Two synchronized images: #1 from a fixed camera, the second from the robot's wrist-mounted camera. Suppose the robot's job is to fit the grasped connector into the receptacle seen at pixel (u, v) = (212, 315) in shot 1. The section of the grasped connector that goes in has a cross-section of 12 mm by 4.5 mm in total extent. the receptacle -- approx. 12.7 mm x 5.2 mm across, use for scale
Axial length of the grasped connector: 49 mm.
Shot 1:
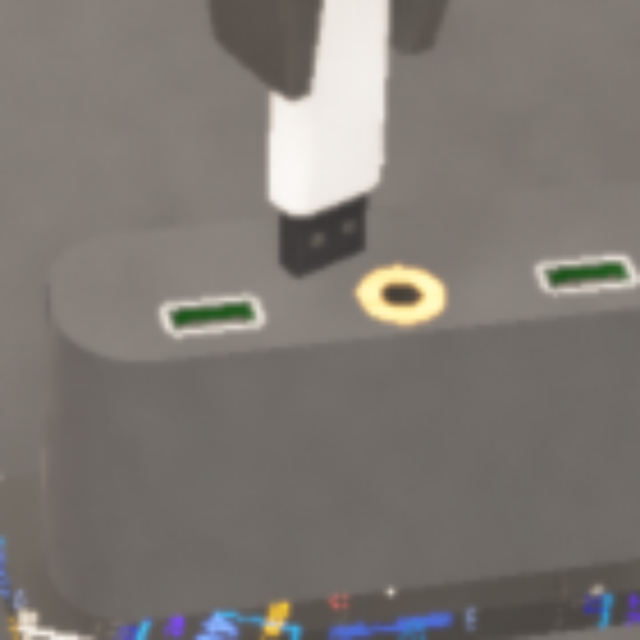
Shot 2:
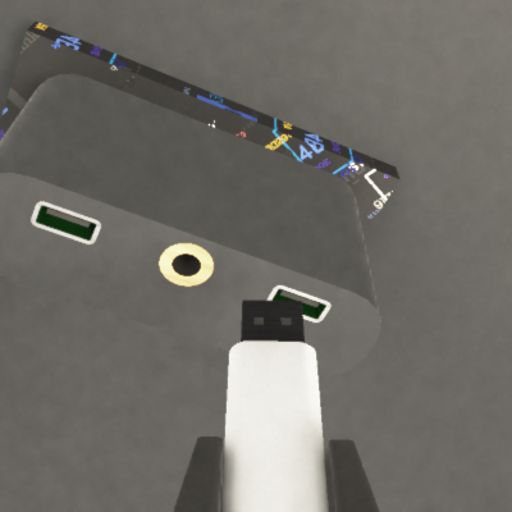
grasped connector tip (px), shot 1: [321, 258]
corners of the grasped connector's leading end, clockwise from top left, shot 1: [277, 265], [346, 236], [365, 252], [296, 281]
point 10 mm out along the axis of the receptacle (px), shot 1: [215, 261]
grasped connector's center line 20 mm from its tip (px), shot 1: [326, 139]
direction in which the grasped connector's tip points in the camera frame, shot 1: [0.00, 0.75, 0.66]
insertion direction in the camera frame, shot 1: [-0.03, 0.73, 0.69]
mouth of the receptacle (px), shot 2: [298, 304]
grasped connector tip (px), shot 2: [271, 307]
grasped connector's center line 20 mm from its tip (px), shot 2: [273, 390]
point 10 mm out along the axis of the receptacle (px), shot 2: [300, 335]
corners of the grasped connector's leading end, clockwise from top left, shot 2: [242, 298], [302, 300], [300, 316], [242, 314]
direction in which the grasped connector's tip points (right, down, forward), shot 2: [0.01, -0.53, 0.85]
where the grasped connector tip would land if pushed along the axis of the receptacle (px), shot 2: [271, 252]
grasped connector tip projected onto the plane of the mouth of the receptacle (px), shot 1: [313, 356]
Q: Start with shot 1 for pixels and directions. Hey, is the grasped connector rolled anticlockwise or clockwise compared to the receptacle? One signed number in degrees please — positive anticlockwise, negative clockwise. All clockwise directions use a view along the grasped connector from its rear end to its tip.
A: 23
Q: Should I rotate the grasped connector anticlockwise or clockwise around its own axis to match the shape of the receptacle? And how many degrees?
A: clockwise, 23°
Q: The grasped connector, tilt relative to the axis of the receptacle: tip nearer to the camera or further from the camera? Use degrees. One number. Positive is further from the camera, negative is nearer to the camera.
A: -2
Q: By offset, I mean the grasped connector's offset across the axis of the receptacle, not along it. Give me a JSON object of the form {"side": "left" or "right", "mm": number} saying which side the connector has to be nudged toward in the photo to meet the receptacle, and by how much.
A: {"side": "left", "mm": 14.9}
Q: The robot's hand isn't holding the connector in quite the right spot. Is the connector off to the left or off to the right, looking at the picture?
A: It's off to the right.
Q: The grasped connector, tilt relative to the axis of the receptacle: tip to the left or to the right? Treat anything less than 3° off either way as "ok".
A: ok
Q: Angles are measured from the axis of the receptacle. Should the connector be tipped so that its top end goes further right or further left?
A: right
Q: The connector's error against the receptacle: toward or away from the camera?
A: Toward
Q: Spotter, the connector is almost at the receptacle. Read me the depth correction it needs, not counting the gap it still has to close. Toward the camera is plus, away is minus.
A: -7.6 mm
